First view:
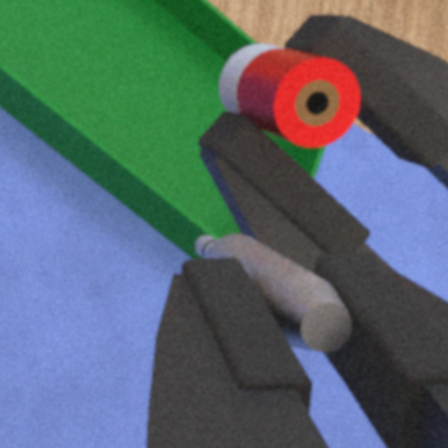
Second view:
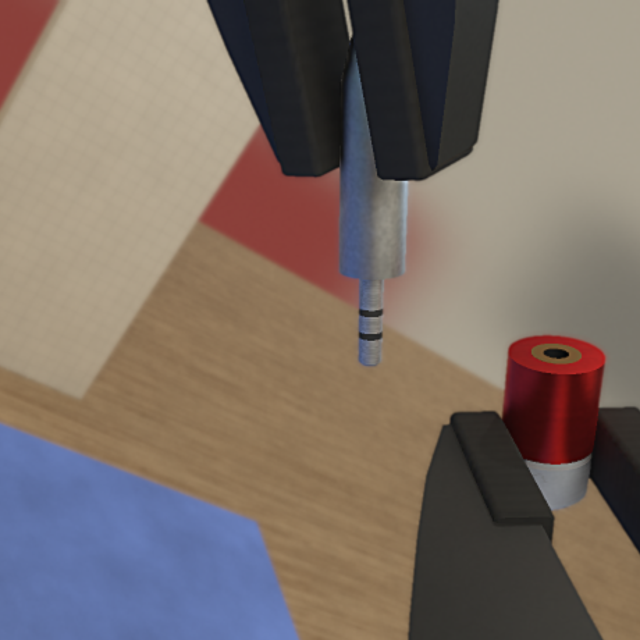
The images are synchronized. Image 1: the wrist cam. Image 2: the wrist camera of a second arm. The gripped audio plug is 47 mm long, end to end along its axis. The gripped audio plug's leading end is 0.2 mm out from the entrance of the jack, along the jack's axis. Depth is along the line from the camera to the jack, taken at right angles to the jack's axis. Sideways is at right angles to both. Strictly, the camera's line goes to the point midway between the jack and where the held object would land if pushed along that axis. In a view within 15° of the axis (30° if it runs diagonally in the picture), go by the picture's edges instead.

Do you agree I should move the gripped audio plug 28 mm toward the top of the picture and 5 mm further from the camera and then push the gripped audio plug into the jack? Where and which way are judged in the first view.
No. Swing the gripped audio plug's tail end 4.7° further from the camera, pivoting on its leading end. Then make that move, and push it straight in.
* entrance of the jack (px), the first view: [317, 103]
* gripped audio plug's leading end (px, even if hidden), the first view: [204, 245]
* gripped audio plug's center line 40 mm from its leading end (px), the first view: [303, 312]
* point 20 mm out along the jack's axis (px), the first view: [383, 124]
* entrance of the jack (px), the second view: [556, 353]
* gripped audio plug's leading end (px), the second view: [369, 363]
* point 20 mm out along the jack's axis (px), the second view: [571, 223]
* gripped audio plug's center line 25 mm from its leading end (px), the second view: [373, 193]
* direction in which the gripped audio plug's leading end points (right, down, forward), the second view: [0.02, 0.93, 0.36]
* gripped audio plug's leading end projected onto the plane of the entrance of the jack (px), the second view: [369, 365]
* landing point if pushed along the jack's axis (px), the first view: [204, 244]
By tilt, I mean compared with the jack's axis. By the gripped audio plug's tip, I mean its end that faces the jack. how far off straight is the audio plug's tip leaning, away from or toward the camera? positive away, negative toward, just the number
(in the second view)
-5.0°
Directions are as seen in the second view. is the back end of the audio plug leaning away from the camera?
yes
